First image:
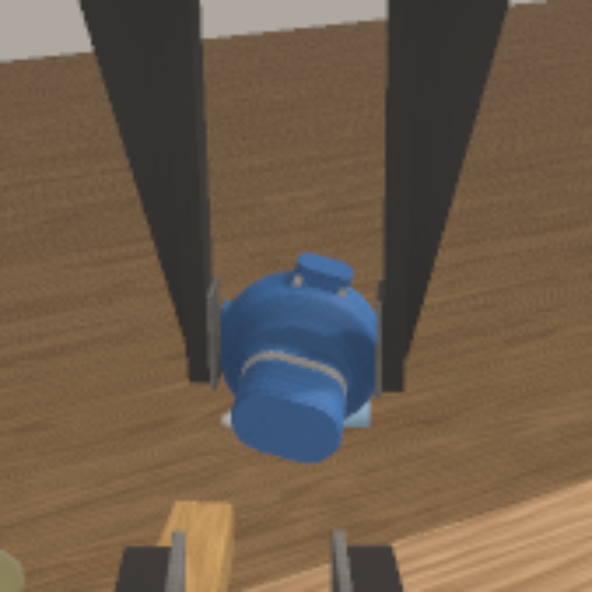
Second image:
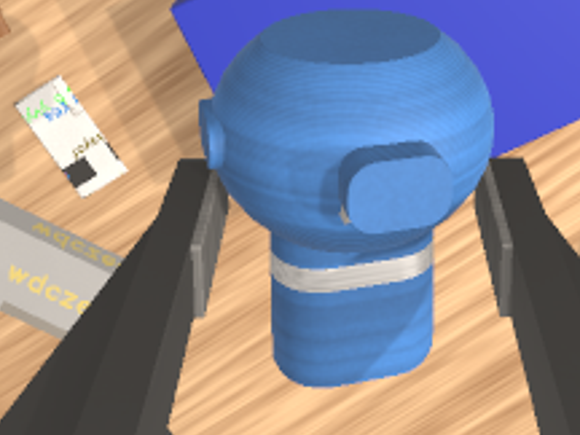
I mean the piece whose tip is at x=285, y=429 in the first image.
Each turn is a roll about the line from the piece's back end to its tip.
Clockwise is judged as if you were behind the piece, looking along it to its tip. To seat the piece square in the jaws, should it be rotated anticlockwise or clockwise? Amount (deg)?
15° clockwise

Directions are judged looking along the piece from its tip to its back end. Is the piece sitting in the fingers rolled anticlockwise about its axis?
no
